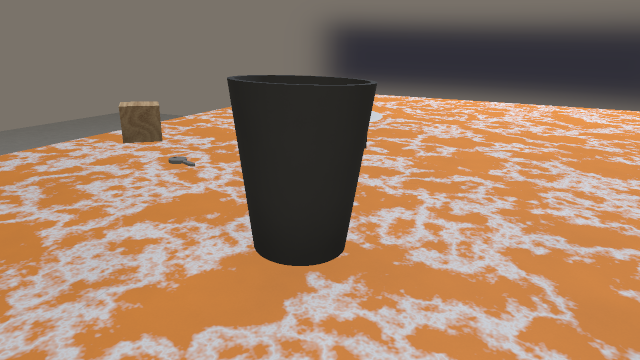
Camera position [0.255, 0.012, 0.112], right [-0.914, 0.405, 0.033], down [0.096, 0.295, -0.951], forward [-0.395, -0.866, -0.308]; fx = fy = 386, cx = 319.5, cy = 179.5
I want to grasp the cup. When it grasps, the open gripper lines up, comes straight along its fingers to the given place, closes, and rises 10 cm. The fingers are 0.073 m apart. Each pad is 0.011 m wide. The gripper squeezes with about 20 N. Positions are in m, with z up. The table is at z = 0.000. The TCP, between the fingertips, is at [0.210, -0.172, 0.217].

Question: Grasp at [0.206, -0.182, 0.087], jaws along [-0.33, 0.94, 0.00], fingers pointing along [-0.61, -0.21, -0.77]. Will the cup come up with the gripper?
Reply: No
